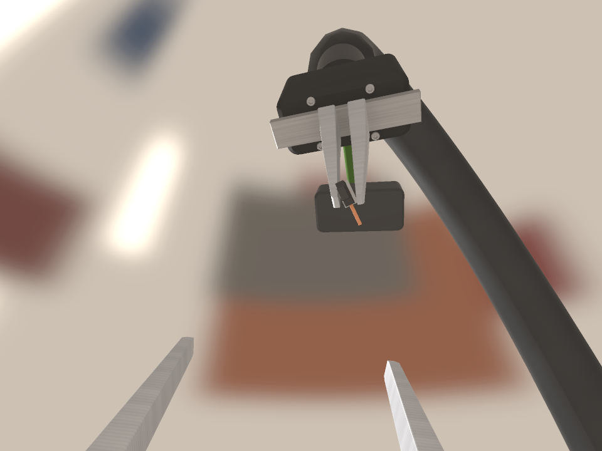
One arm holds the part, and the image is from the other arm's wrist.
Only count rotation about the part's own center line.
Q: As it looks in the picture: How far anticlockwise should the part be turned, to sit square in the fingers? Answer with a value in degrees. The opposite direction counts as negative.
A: -17
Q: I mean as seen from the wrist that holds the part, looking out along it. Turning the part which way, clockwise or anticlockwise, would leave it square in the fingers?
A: anticlockwise
